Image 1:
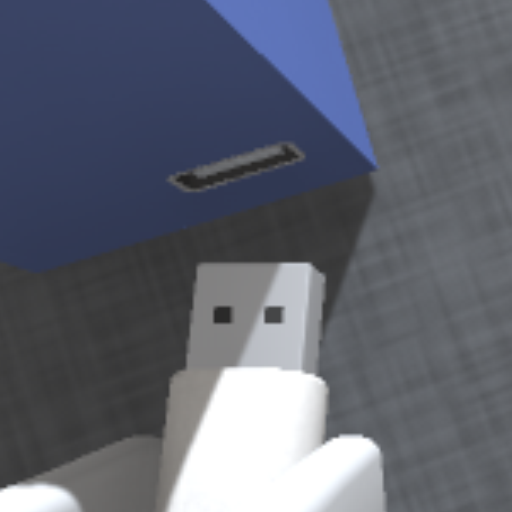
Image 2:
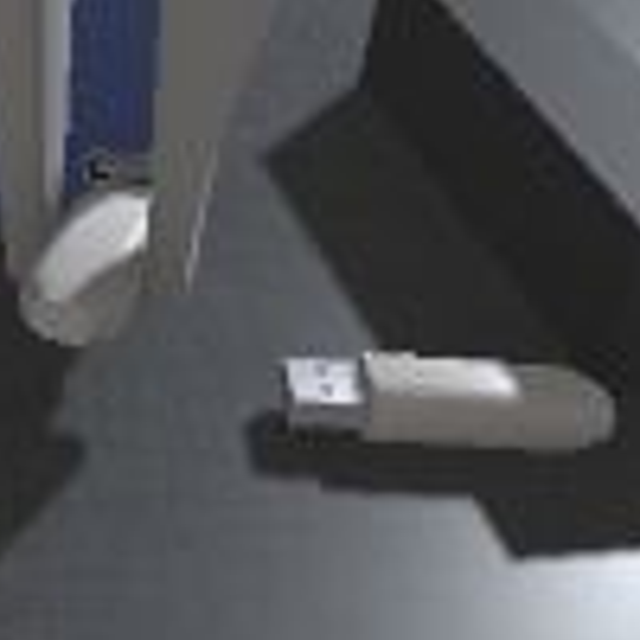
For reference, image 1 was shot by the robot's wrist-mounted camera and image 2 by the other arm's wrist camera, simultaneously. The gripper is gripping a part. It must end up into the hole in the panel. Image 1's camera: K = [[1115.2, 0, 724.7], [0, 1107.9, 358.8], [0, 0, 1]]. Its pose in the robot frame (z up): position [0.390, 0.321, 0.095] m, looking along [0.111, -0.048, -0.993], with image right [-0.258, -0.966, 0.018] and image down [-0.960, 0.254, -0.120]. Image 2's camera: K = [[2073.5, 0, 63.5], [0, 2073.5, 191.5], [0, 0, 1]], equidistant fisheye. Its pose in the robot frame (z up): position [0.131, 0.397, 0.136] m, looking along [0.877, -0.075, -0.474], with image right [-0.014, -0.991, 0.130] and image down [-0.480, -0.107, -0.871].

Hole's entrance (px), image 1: (238, 167)
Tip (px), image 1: (262, 269)
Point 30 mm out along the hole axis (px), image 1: (311, 427)
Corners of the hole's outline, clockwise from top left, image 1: (171, 178), (284, 144), (301, 157), (192, 190)
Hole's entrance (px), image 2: (126, 169)
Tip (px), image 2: (134, 197)
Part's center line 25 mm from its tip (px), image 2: (102, 252)
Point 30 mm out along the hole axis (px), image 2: (143, 261)
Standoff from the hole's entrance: 12 mm
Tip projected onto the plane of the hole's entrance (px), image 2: (127, 161)
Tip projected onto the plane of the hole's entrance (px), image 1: (232, 163)

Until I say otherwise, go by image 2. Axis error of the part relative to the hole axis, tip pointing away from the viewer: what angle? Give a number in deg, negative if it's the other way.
+12

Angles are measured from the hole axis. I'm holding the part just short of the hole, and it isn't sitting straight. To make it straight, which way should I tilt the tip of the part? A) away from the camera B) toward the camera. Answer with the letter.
B

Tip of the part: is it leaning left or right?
Right.

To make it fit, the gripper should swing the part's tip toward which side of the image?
Left

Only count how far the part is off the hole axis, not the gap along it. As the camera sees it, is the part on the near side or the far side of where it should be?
the near side
